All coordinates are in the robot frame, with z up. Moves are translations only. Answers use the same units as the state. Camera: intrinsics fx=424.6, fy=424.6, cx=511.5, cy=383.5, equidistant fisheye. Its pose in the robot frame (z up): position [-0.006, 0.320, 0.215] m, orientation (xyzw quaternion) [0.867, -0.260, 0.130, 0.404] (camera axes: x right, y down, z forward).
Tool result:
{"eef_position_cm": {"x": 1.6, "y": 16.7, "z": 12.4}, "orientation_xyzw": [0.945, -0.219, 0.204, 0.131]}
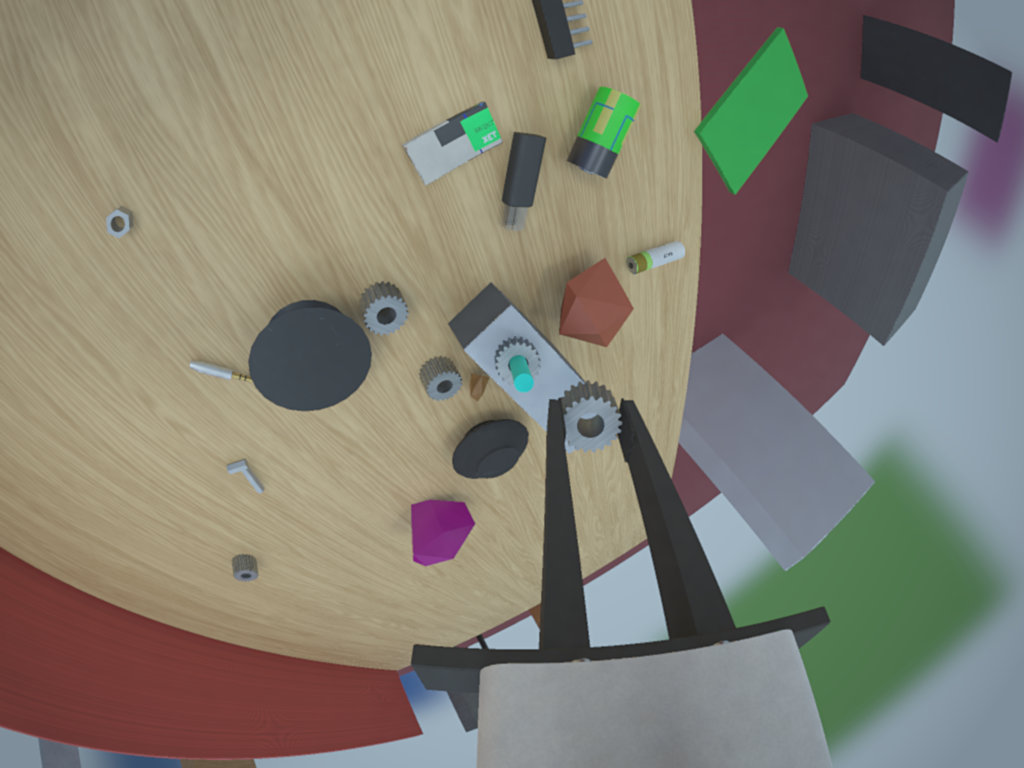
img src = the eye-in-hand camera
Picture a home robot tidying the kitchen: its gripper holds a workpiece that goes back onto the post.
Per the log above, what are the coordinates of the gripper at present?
{"x": 1.6, "y": 16.7, "z": 12.4}
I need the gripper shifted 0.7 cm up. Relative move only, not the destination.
{"x": 0.0, "y": 0.0, "z": 0.7}
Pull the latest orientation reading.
[0.945, -0.219, 0.204, 0.131]
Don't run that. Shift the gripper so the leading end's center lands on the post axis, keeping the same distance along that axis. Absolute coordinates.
{"x": -0.3, "y": 18.0, "z": 11.2}
